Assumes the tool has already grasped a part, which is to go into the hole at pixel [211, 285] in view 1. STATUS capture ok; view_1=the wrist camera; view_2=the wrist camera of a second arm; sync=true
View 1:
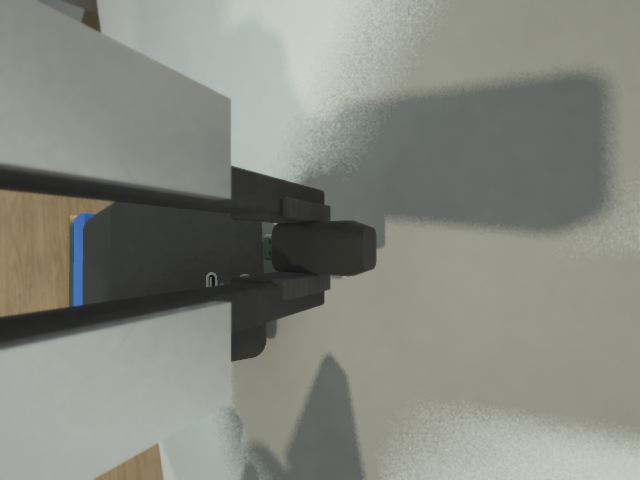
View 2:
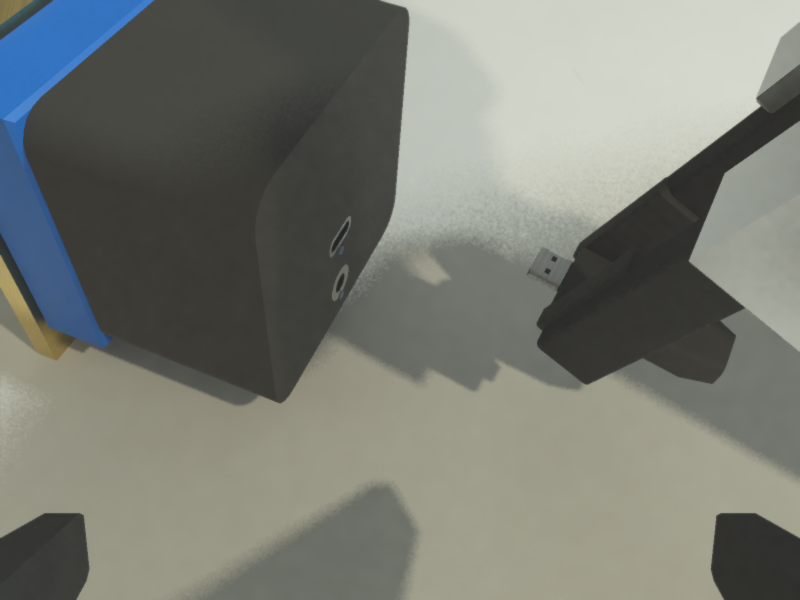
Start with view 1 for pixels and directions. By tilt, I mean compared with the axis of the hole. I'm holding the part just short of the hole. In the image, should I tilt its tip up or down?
Down

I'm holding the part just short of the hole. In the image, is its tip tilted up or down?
Up

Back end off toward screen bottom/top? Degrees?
Toward screen bottom, 7°

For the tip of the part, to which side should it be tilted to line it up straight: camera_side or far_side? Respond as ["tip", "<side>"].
["tip", "far_side"]

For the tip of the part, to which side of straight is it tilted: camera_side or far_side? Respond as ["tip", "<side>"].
["tip", "camera_side"]

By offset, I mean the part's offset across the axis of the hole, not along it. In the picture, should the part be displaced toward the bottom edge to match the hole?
Yes

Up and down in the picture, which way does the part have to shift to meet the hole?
Down

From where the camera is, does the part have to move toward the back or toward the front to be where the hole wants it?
front
